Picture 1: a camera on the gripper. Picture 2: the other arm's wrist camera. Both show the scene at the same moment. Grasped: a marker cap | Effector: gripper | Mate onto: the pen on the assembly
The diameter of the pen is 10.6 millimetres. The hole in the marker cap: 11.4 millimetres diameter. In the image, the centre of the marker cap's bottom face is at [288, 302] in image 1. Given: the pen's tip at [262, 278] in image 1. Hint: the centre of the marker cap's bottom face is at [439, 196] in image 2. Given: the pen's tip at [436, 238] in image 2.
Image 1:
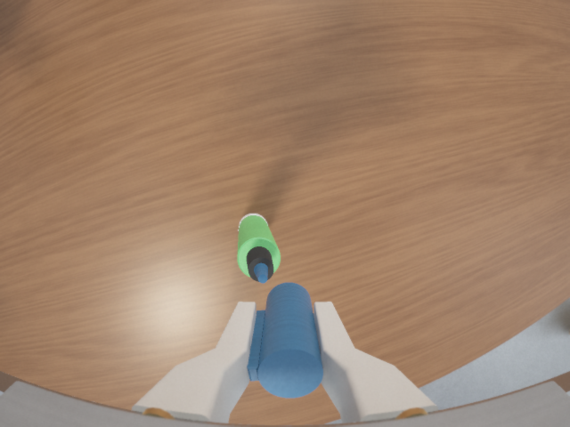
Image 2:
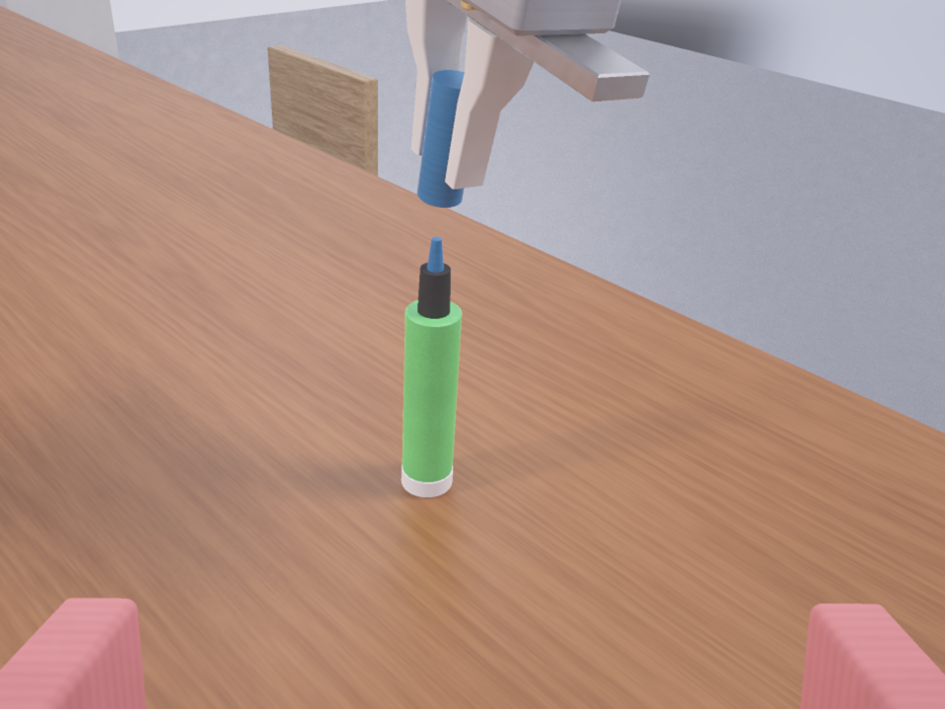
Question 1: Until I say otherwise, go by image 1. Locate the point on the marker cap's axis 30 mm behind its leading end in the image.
[290, 357]
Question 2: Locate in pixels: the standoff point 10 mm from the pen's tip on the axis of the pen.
[264, 289]
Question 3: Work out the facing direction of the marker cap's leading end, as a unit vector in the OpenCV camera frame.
[0.00, -0.17, 0.98]
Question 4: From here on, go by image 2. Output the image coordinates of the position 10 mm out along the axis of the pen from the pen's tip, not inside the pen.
[437, 207]
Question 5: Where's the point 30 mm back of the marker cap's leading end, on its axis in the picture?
[453, 102]
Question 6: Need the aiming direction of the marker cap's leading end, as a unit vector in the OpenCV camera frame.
[-0.16, 0.78, 0.61]
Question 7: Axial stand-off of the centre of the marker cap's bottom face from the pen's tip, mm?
9.9 mm
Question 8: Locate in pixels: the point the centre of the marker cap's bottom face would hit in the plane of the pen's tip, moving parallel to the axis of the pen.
[438, 226]
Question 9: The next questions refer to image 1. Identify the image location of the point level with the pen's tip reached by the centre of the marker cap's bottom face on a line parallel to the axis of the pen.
[284, 290]
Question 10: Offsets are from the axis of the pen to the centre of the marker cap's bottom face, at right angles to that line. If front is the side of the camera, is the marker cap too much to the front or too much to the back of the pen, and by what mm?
Too much to the back, 6.3 mm.
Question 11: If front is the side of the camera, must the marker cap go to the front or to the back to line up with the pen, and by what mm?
To the front, 6.3 mm.
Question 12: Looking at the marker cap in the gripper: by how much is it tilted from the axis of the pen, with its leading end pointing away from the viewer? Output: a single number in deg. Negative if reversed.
0
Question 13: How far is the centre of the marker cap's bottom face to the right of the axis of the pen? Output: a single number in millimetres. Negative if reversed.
+6.1
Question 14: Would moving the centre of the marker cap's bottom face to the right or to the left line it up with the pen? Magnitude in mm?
Left, 6.1 mm
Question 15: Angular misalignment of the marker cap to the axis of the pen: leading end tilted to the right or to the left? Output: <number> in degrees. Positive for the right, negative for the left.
+8
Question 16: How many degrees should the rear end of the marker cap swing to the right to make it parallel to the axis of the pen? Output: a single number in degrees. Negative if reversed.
+8
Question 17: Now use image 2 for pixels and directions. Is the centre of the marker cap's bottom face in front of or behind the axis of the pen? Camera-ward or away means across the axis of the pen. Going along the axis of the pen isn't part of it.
Behind
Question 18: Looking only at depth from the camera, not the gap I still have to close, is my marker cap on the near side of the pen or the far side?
It's on the far side.
